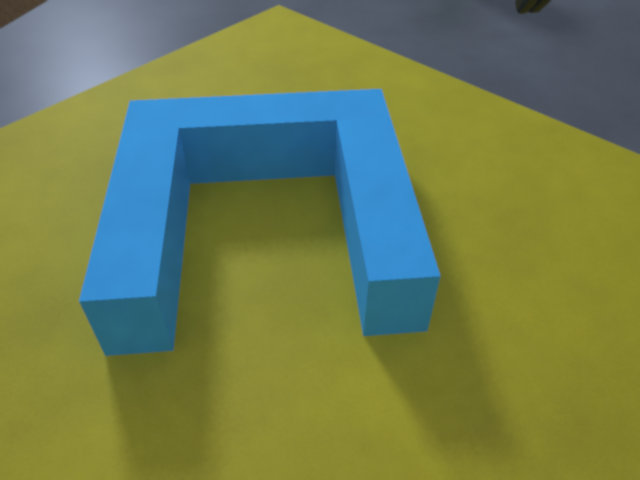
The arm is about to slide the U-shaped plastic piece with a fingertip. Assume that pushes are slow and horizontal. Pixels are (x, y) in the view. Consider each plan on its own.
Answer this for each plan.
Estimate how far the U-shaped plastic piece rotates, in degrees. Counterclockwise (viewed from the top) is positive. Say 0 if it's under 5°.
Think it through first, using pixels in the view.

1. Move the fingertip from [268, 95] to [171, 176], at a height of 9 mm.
Center of mass: [262, 187]
Looking along the push, its line passes 35 mm right of the center of mass.
Pushing on the right turns it counterclockwise.
Answer: 29

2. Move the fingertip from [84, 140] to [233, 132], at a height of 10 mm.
Center of mass: [262, 187]
Looking along the push, its line passes 38 mm left of the center of mass.
Pushing on the left turns it clockwise.
Answer: -19

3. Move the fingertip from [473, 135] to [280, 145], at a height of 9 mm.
Center of mass: [262, 187]
Looking along the push, its line passes 28 mm right of the center of mass.
Pushing on the right turns it counterclockwise.
Answer: 13

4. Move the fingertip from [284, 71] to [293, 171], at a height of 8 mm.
Center of mass: [262, 187]
Looking along the push, its line passes 12 mm left of the center of mass.
Pushing on the left turns it clockwise.
Answer: -9

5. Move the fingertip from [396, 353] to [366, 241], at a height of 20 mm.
Center of mass: [262, 187]
Looking along the push, its line passes 29 mm right of the center of mass.
Pushing on the right turns it counterclockwise.
Answer: 8
